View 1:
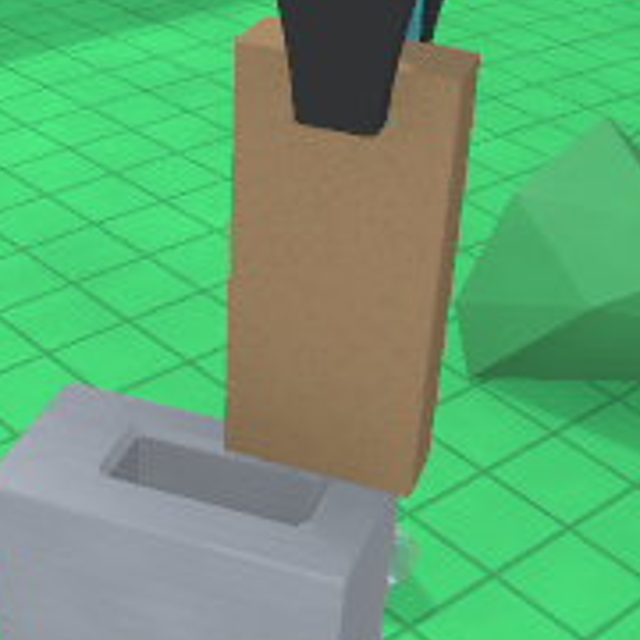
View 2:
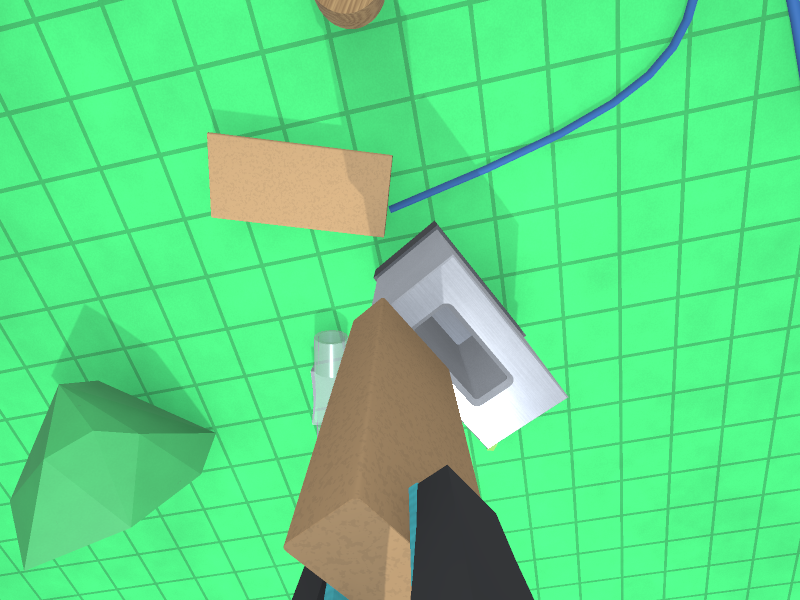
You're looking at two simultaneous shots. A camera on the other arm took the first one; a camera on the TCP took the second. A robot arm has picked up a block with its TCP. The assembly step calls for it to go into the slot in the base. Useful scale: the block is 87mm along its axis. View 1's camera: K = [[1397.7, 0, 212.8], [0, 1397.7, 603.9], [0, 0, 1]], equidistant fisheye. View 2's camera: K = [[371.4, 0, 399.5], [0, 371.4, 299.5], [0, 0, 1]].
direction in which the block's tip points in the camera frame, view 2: [0.00, -0.33, 0.94]
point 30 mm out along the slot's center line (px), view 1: [218, 343]
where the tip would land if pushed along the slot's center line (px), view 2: [402, 346]
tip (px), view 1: [326, 452]
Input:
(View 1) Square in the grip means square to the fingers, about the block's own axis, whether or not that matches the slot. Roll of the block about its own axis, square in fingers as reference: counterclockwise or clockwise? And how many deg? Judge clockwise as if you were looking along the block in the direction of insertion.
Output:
0.0 deg
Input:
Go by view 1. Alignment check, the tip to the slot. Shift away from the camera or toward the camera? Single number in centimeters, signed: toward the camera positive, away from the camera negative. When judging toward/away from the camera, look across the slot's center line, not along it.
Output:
0.83
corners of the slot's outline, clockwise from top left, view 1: [139, 427], [324, 474], [298, 520], [106, 469]
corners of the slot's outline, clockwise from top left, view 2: [412, 332], [446, 306], [510, 380], [477, 403]
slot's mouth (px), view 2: [462, 357]
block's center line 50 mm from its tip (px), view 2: [403, 435]
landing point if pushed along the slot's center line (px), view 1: [326, 453]
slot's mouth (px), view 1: [215, 471]
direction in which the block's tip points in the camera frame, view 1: [-0.02, 0.73, 0.68]
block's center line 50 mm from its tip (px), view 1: [344, 234]
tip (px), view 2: [402, 346]
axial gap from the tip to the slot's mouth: 0.02 cm
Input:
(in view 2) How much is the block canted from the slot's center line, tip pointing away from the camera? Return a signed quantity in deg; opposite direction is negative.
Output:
0.0
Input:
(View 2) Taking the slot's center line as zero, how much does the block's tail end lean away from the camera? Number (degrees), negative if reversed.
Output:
0.0
